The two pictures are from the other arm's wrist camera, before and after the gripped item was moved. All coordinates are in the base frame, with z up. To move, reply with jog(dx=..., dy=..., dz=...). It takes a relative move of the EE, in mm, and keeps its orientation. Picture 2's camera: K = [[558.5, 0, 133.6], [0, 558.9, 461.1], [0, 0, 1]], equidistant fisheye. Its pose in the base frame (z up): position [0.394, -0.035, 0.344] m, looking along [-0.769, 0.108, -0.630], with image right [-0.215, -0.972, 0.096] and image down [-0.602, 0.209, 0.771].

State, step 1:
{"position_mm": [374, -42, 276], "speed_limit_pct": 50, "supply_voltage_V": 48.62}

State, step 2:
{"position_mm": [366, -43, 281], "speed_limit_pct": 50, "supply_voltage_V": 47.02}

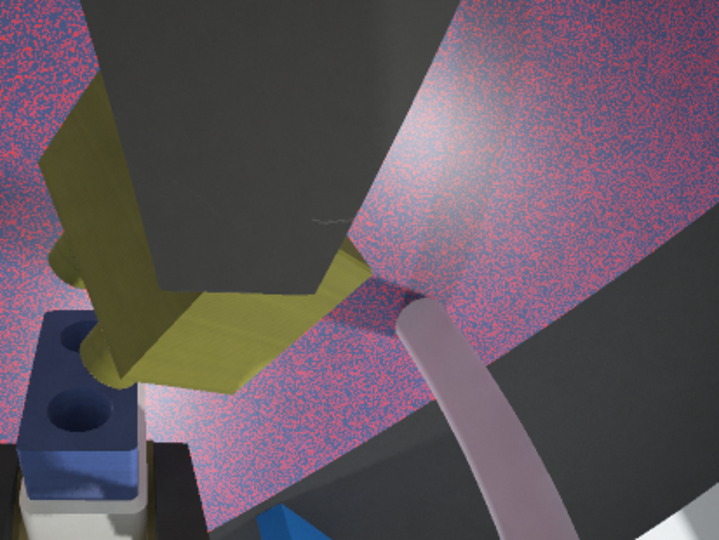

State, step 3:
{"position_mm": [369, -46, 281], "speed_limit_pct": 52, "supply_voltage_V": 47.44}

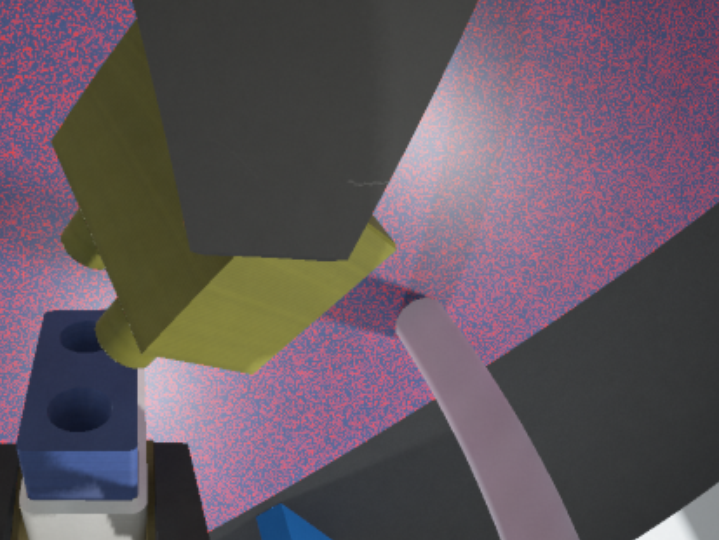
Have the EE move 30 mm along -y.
jog(dx=0, dy=-30, dz=0)
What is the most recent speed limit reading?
52%
